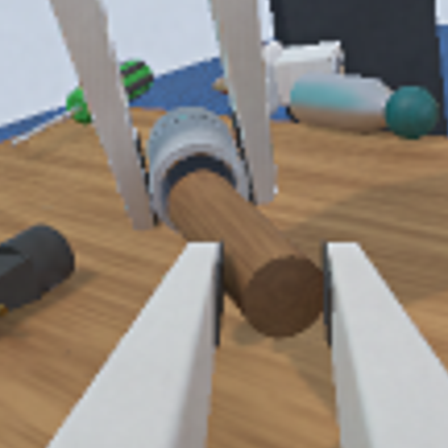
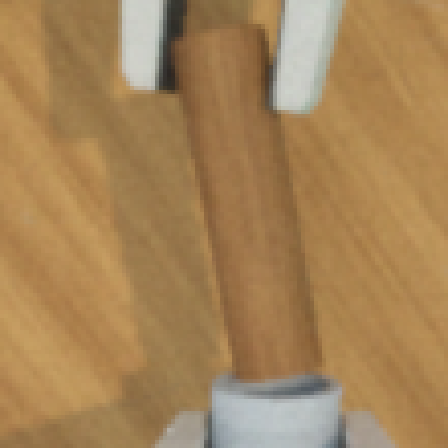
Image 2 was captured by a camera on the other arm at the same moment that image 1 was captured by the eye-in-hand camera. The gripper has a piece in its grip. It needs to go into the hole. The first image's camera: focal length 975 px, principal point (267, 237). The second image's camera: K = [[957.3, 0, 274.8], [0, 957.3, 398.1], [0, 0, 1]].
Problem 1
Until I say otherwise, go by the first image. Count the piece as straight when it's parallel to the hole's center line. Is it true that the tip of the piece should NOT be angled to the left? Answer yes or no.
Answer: yes

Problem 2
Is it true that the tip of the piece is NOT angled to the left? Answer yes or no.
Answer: no

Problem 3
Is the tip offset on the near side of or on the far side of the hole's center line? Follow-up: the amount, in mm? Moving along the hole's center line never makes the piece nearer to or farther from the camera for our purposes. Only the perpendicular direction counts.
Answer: far side, 2.1 mm

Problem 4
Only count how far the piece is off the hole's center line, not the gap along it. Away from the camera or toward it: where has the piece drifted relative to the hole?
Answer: Away from it
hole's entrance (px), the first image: (200, 191)
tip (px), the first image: (201, 204)
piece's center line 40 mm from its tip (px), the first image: (266, 275)
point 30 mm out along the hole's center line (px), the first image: (212, 243)
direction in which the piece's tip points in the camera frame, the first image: [-0.32, -0.32, 0.89]
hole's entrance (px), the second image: (276, 383)
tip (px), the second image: (279, 370)
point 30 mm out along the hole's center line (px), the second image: (279, 182)
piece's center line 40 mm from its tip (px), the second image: (230, 104)
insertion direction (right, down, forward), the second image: [-0.02, 0.97, 0.26]
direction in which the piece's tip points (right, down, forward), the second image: [0.18, 0.96, 0.22]
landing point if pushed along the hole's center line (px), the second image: (279, 380)
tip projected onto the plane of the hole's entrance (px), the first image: (200, 201)

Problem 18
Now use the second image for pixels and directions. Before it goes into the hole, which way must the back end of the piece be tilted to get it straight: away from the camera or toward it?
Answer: The back end must be tilted 2° toward the camera.

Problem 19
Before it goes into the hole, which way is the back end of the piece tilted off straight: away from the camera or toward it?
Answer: The back end is tilted 2° away from the camera.

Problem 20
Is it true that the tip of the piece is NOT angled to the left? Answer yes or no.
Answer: yes

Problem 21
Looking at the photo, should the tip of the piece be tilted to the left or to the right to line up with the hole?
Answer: To the left.
